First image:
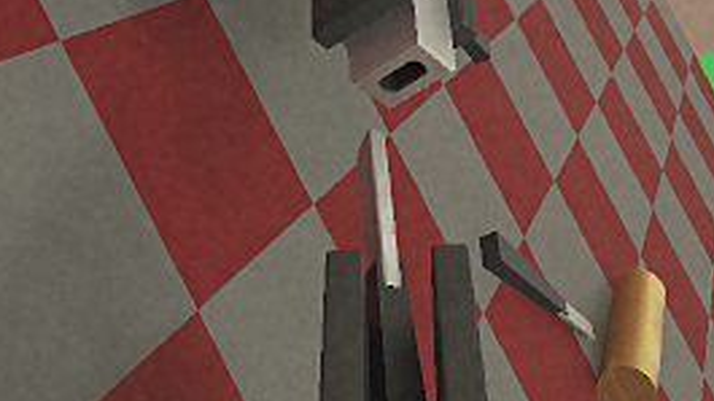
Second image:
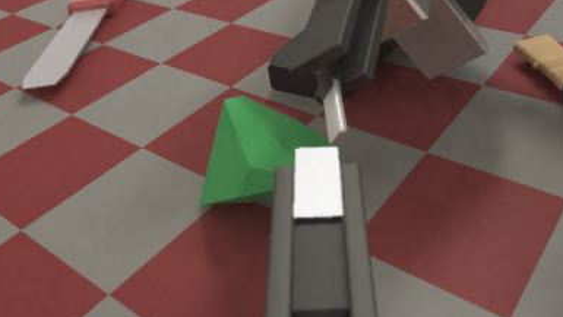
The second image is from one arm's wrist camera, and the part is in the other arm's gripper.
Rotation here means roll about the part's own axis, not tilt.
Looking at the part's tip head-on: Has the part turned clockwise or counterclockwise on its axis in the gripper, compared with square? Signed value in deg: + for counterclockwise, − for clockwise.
20
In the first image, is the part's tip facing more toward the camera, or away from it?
Away
